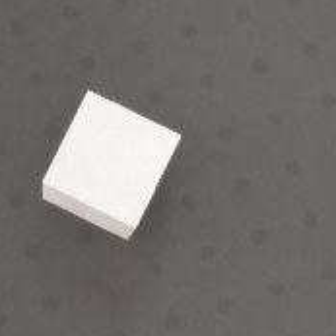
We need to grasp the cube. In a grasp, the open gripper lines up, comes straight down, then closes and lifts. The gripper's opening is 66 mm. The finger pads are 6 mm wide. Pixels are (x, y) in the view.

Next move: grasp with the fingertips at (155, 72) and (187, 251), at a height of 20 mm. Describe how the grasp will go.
It slips out as the fingers close.
